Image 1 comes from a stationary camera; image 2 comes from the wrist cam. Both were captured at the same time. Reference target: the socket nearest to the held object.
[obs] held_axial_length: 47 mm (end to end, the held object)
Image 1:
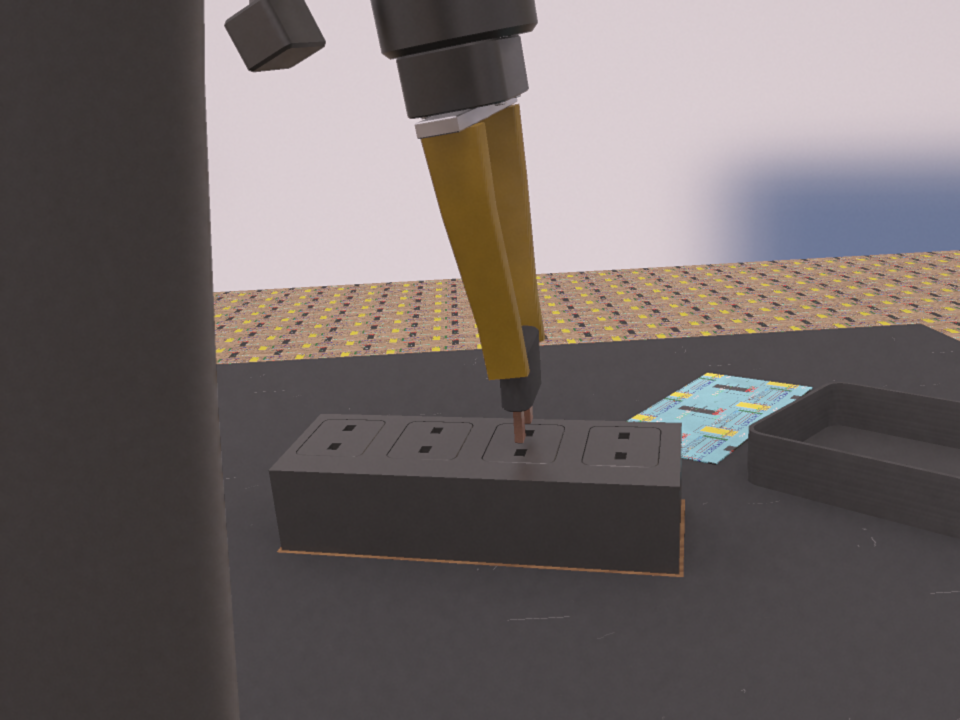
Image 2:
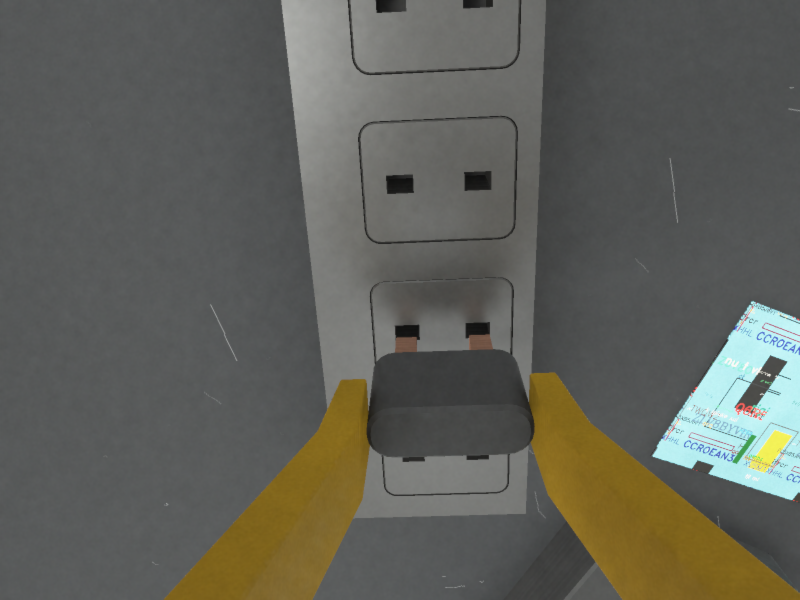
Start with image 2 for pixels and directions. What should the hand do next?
It's lined up and straight, so guide it straight in.

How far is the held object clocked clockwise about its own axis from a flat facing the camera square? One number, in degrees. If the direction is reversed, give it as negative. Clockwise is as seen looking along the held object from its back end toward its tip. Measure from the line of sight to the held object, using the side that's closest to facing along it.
+3

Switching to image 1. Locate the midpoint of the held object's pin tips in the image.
(524, 431)

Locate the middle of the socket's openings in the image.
(524, 442)

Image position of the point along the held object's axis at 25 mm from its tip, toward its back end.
(521, 383)

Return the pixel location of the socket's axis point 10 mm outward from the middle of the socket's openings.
(523, 423)

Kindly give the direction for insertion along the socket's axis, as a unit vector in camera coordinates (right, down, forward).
[0.07, 0.94, 0.34]

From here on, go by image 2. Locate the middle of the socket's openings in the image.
(442, 331)

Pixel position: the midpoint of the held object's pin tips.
(442, 341)

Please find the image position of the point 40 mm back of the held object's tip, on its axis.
(449, 416)

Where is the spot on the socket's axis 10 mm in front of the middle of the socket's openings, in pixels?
(443, 346)

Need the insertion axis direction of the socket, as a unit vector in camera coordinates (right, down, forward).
[0.01, -0.41, 0.91]

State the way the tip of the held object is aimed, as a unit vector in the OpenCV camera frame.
[0.02, -0.41, 0.91]

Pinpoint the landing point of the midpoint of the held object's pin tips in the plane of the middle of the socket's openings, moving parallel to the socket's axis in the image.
(441, 332)

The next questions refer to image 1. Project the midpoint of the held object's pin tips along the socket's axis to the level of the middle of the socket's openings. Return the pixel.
(524, 442)

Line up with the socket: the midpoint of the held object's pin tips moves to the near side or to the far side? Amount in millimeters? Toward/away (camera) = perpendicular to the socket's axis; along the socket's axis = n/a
far side, 0.2 mm
